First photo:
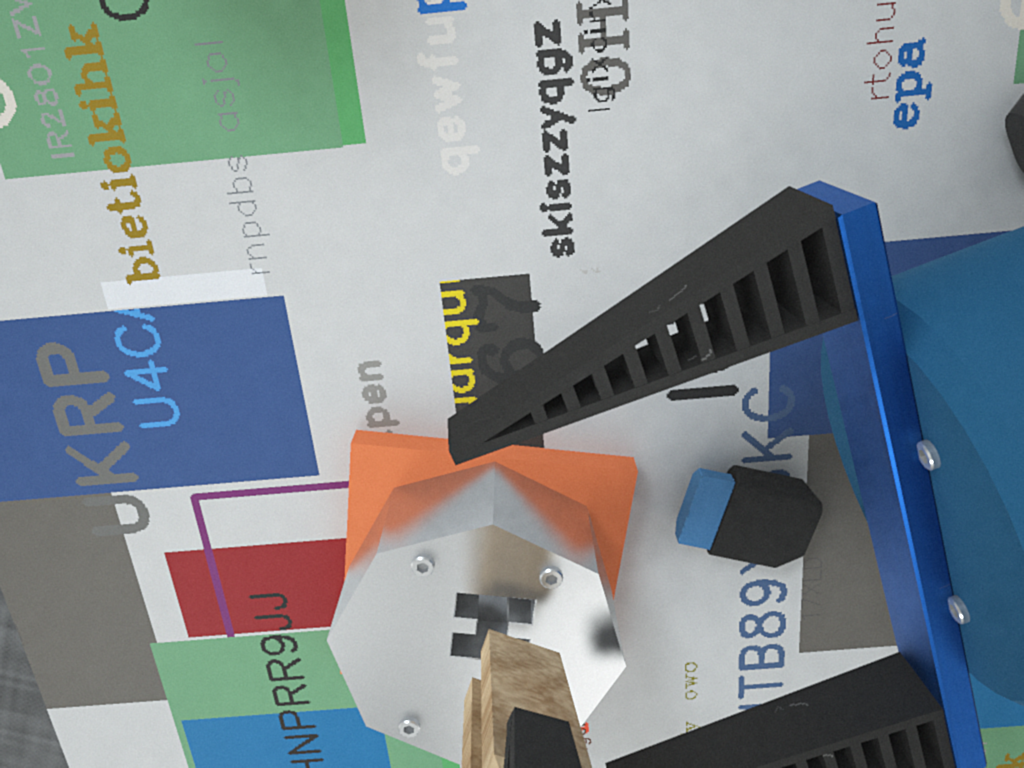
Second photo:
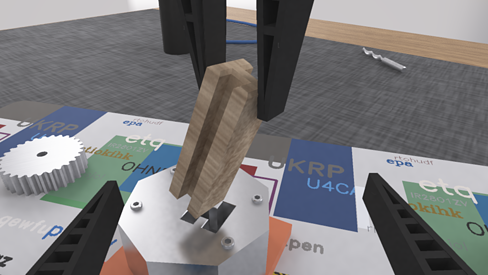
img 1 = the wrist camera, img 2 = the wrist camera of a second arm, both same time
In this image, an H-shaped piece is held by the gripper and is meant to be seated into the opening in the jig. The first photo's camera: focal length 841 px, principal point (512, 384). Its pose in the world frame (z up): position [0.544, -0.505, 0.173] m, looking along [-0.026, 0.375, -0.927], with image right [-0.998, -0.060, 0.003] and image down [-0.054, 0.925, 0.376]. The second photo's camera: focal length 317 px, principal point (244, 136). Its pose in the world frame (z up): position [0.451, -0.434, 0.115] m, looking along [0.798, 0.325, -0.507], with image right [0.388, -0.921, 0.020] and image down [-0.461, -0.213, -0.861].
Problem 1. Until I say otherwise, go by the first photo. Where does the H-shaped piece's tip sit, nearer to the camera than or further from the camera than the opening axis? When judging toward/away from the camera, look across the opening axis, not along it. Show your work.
The first photo: tip at (511, 674), opening at (492, 629)
The second photo: tip at (196, 196), opening at (208, 212)
Let g be the gap along the axis, d the offset away from the first photo's camera, and s the offset to the right in the first photo
s ≈ 4.5 mm
In the first photo it looks 9.3 mm out along the axis: 0.62 g + 0.78 d - 0.01 s = 9.3
In the second photo it looks -4.7 mm across the axis (right is positive): -0.88 d - 0.47 s = -4.7
Solving: g = 11.4 mm, d = 2.9 mm
So: further
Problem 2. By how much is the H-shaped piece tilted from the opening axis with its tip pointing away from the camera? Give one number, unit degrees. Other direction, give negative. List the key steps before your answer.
If it were straight, the H-shaped piece would be seen about 41° from end-on
It's seen about 21° from end-on
Its rear end leans 41 - 21 = 20° nearer to the camera, so its tip points further from the camera
So: 20
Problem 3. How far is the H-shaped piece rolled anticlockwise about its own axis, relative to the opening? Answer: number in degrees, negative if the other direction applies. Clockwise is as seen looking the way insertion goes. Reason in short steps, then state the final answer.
Across its tip, its midline runs from (481, 664) to (542, 684)
Matched to the opening, that would run from (479, 671) to (544, 677)
So it's rolled about 13° clockwise
So: -13
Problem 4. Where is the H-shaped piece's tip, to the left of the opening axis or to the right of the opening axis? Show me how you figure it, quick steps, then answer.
Tip at (511, 674), opening at (492, 629)
Gap along the axis ≈ 11.4 mm
Pushed straight in, it lands at (511, 639)
Its miss has a component of 19.7 px to the right
Scale that way ≈ 4.39 px/mm
Offset = 19.7 / 4.39 = 4.5 mm
So: right
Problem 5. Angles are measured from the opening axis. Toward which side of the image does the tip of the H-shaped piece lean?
Left
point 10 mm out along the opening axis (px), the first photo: (491, 658)
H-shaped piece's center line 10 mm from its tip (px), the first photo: (513, 692)
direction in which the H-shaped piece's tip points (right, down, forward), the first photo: [-0.04, -0.03, 1.00]
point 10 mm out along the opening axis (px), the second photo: (207, 194)
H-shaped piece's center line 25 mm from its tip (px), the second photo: (213, 154)
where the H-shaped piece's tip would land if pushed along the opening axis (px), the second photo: (197, 217)
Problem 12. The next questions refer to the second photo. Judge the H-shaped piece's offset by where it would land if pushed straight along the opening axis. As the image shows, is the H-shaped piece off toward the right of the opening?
No
